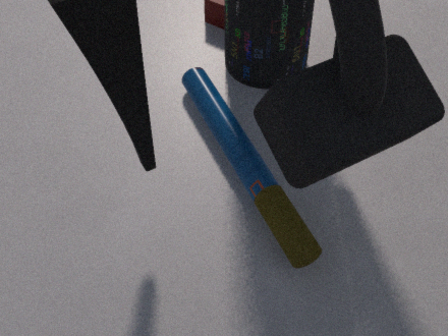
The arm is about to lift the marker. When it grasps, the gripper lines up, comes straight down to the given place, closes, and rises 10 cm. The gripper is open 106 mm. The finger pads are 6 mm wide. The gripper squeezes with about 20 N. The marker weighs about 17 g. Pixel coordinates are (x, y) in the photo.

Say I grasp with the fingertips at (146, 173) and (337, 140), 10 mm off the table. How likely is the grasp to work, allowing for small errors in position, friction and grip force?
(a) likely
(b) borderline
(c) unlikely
b
